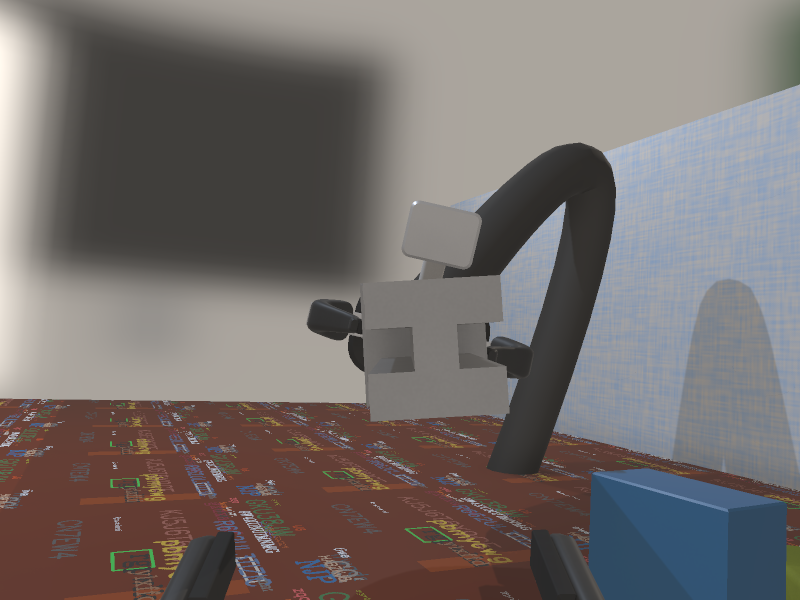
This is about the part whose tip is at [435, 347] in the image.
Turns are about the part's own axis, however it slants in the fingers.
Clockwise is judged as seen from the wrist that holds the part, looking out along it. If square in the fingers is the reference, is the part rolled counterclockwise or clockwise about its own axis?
Clockwise

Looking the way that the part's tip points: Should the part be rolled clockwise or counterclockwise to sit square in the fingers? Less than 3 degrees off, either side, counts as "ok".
Counterclockwise

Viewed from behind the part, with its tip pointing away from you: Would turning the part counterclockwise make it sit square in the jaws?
Yes
